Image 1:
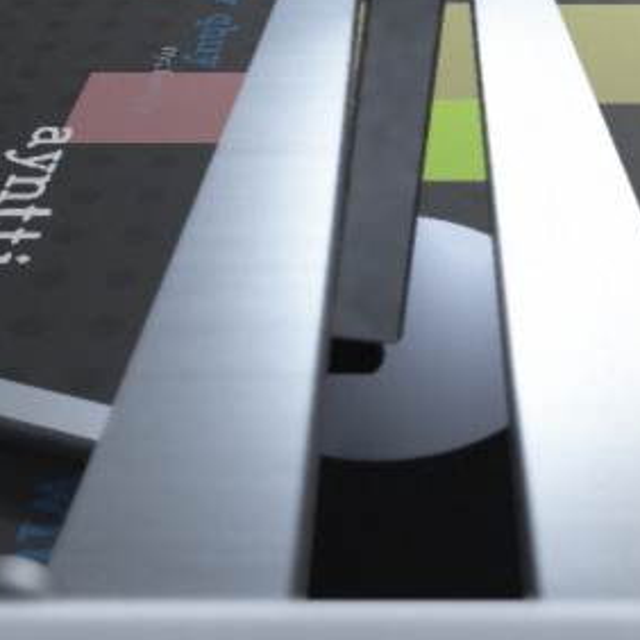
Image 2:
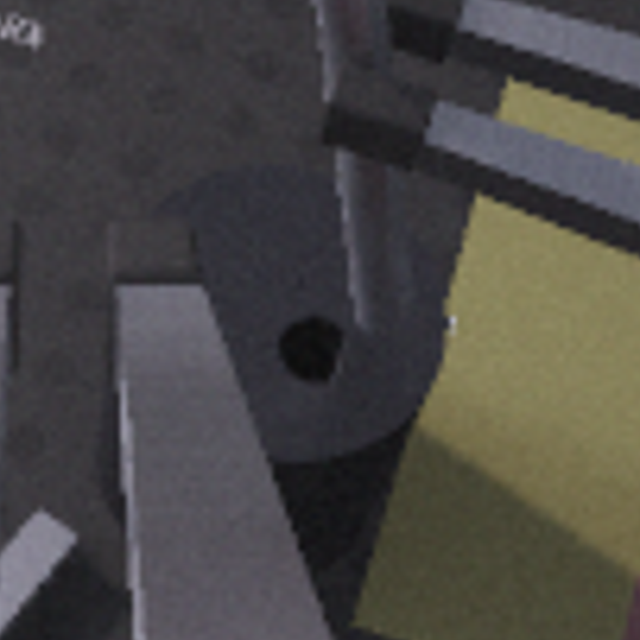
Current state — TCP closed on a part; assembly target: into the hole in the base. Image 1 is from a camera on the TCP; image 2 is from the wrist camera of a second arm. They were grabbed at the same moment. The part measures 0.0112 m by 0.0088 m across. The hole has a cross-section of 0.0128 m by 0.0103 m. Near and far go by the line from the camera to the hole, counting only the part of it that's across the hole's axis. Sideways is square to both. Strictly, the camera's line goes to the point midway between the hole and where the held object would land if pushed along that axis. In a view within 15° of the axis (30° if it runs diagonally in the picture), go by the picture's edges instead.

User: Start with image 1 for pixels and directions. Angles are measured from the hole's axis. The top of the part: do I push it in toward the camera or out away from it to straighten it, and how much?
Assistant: In toward the camera, 16.5 degrees
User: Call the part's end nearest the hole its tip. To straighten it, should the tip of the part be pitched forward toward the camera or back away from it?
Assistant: The tip should be pitched back away from the camera.
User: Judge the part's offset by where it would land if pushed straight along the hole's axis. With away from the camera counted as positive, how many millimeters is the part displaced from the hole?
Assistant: -9.8 mm
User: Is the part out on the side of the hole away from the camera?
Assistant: No
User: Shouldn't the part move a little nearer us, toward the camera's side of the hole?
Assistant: No
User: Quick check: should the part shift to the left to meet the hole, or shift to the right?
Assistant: It should shift to the left.
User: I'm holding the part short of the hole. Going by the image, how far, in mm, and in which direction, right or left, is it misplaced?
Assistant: 3.5 mm, right
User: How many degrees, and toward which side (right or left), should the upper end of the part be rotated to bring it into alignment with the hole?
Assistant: 8.2° to the left
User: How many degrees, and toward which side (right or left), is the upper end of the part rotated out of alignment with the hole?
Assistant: 8.2° to the right
